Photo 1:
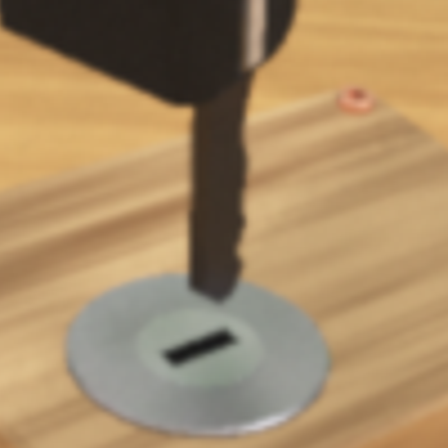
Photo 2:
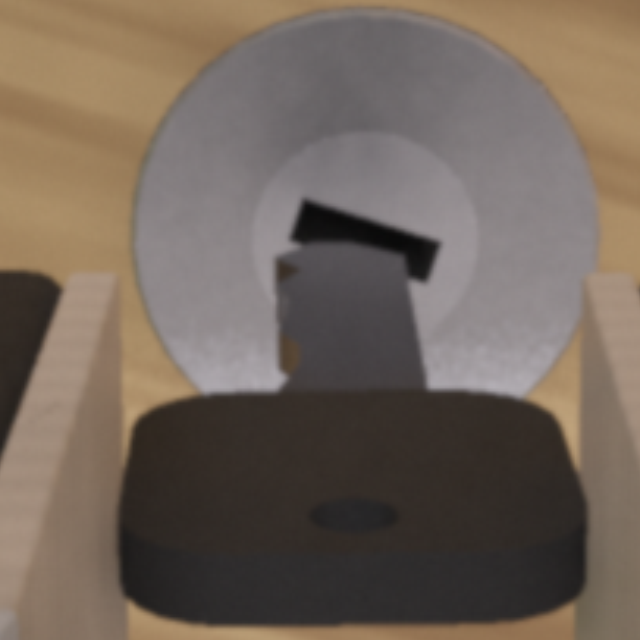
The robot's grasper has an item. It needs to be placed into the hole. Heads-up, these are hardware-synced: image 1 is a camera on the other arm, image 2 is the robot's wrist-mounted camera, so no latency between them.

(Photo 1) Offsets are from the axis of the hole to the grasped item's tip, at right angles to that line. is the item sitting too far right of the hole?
yes

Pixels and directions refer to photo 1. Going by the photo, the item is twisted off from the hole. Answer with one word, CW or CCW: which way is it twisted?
CCW

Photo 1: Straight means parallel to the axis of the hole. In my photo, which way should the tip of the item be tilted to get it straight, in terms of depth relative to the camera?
Toward the camera

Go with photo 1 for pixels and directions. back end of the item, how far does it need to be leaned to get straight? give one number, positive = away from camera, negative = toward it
+2°

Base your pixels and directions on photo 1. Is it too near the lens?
No

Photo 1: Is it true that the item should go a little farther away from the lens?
No

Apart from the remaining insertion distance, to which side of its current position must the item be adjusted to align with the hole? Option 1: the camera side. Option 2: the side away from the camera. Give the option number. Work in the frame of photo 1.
1
